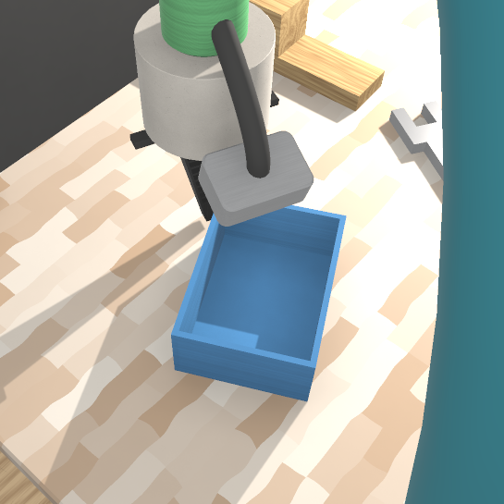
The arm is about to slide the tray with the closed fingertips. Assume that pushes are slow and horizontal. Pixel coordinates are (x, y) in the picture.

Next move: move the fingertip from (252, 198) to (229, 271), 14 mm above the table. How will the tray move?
It slides, and turns counterclockwise by about 25° (seen from above).
